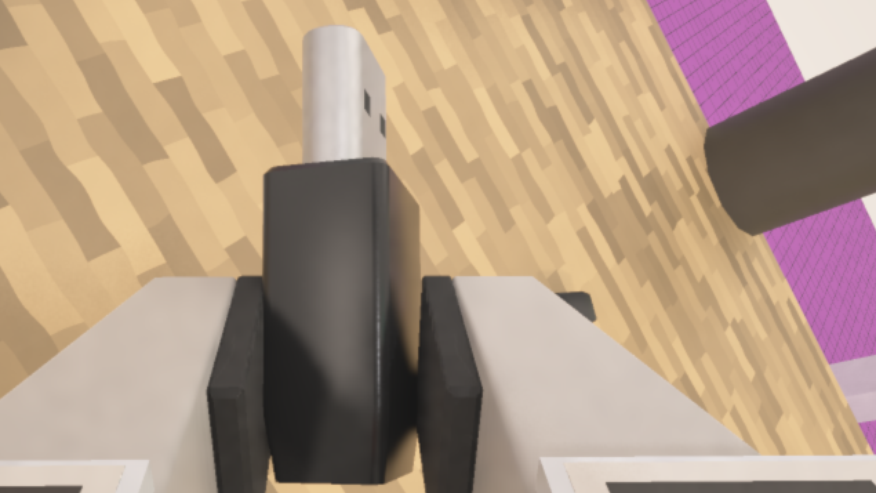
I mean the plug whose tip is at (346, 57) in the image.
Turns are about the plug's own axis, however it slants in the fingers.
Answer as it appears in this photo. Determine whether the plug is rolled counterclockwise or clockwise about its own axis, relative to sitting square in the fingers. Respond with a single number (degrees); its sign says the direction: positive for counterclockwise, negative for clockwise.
+16
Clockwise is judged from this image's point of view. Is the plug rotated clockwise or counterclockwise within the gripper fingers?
Counterclockwise
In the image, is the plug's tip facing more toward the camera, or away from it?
Away
